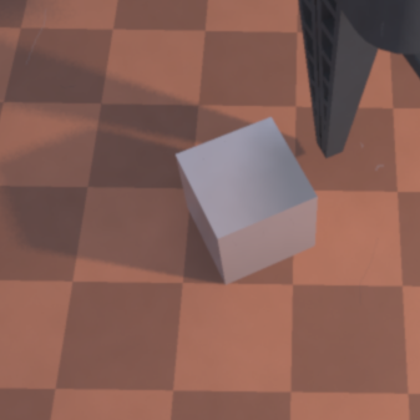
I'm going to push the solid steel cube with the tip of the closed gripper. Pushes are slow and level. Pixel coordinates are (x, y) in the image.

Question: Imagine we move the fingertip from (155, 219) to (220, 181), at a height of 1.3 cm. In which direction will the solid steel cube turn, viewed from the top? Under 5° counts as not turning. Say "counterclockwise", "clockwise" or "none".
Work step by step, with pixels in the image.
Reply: In the image, it goes mostly right.
The center of mass is at (248, 202). Projected to the push's height, it's at (249, 211).
The push's line passes above the center of mass.
Pushing right, above the center of mass, turns it clockwise.
Answer: clockwise
